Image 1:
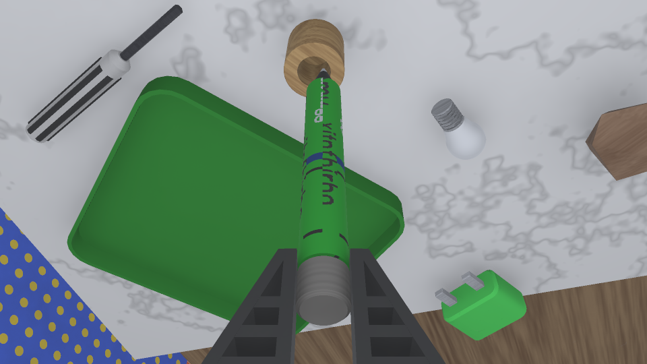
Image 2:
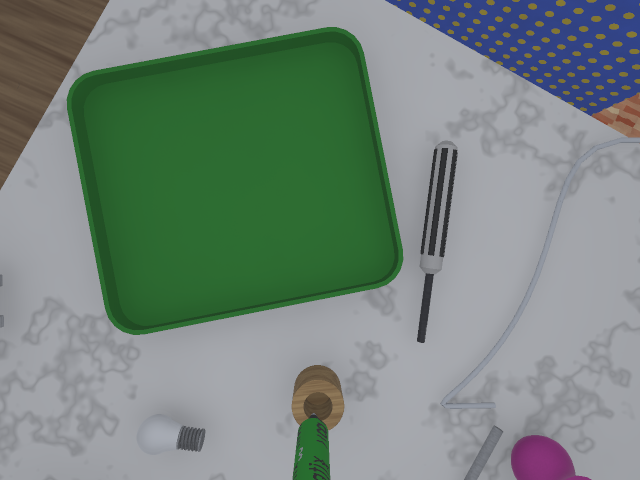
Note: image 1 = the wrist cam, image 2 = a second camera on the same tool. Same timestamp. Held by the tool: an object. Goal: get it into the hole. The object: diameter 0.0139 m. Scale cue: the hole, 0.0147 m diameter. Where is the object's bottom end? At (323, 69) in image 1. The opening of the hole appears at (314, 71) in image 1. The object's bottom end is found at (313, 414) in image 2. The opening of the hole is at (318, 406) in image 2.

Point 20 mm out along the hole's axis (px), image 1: (312, 94)
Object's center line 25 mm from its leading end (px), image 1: (323, 98)
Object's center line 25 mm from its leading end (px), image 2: (312, 437)
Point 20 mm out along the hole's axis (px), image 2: (318, 423)
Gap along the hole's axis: 0.2 mm
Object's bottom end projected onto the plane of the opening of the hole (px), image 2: (313, 414)
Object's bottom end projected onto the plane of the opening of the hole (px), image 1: (323, 69)
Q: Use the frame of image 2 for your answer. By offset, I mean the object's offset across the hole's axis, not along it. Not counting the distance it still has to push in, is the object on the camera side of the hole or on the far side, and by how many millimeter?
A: On the far side, 3.7 mm.
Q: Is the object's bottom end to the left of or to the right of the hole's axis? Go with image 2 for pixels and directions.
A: Left
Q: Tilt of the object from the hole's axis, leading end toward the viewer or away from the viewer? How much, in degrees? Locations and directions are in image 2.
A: 1° toward
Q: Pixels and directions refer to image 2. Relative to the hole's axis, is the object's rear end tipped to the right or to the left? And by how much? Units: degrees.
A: 1° left
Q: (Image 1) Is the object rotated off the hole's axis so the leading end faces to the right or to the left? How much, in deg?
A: 1° left
